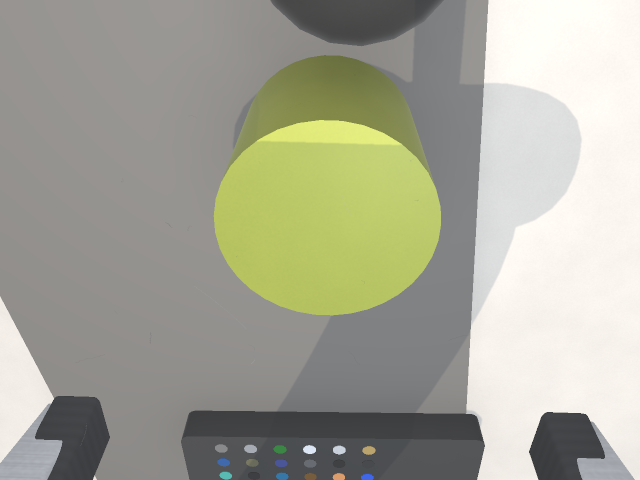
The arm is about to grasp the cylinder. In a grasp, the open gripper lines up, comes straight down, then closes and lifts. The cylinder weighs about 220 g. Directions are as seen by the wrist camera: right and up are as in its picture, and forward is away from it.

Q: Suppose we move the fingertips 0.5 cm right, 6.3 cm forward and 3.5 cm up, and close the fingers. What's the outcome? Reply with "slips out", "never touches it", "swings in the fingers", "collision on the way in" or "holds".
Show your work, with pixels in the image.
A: Open fingertips: (209, 225) and (467, 233)
Their height above the table: 7.3 cm
Way in: clear.
Between the pads: nothing. They close 0.6 cm short of it.
Answer: never touches it
